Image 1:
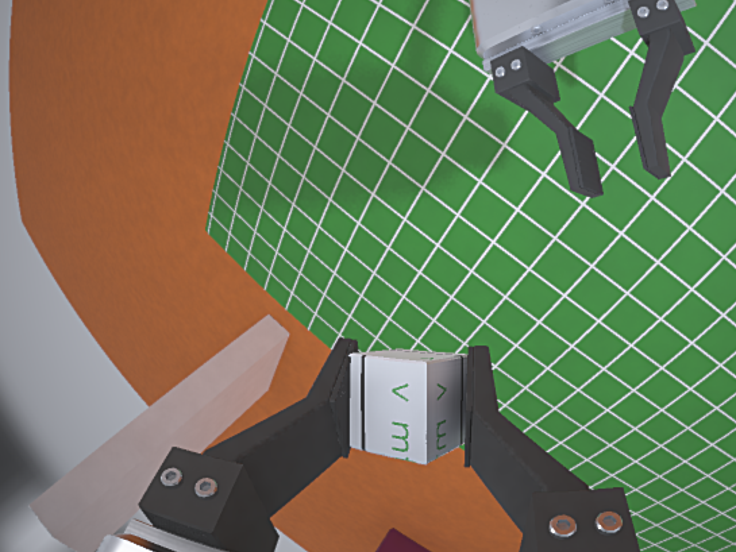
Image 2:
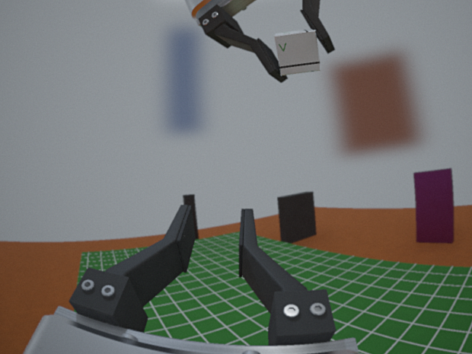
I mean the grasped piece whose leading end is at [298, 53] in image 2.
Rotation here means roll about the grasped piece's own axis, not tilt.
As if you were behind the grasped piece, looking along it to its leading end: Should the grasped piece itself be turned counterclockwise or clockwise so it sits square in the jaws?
Clockwise

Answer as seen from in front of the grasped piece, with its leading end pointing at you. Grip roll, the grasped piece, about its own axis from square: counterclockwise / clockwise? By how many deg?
Clockwise, 25°
